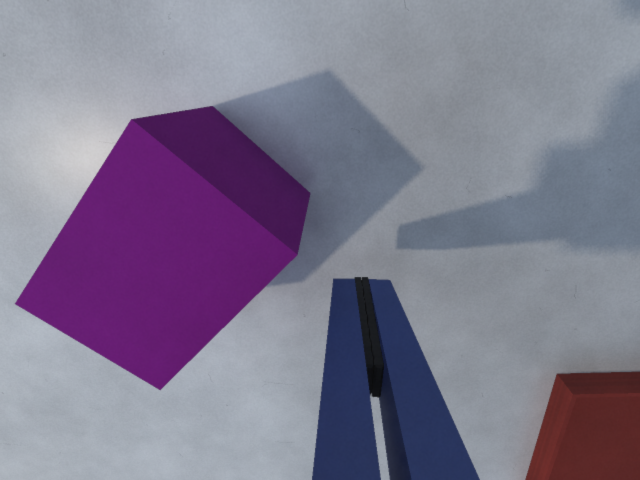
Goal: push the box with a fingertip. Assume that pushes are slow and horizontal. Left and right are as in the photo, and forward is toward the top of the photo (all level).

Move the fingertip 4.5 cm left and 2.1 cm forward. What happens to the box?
It slides, and turns counterclockwise by about 30° (seen from above).

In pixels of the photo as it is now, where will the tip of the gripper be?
[210, 226]

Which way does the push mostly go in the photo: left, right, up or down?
left

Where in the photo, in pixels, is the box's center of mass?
[188, 238]
